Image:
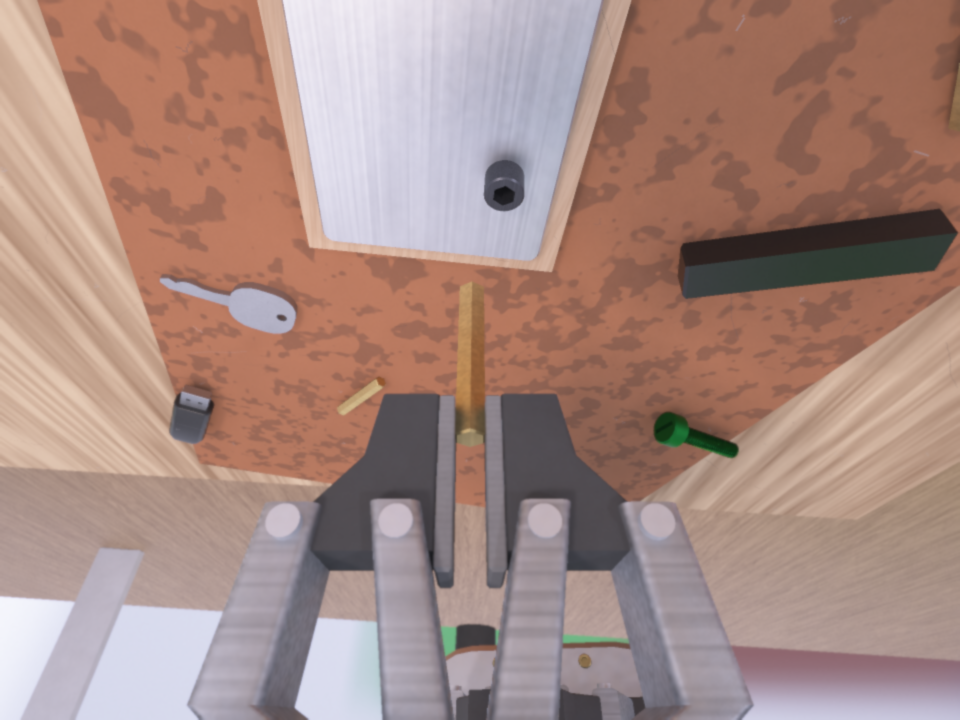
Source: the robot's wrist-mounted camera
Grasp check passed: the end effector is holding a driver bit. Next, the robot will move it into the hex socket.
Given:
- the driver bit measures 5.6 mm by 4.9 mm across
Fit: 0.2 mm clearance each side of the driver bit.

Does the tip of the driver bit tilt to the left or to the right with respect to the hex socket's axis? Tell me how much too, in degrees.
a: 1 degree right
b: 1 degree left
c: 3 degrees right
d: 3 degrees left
d
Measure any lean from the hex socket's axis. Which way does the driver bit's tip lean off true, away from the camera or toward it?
Away
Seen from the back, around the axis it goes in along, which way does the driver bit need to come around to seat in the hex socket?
Clockwise
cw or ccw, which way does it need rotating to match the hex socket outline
cw
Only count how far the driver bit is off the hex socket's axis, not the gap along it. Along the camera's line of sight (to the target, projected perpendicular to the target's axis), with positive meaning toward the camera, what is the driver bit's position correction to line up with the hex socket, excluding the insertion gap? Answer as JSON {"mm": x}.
{"mm": -5.3}
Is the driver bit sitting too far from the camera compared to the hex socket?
No
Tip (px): (471, 290)
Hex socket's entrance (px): (504, 195)
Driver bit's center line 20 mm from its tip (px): (470, 367)
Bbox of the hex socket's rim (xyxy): [493, 186, 515, 205]
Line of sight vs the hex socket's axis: 37 degrees
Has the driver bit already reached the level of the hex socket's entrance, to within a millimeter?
No
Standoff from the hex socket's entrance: 38.5 mm
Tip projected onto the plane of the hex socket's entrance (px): (480, 176)
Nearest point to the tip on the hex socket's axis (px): (500, 309)
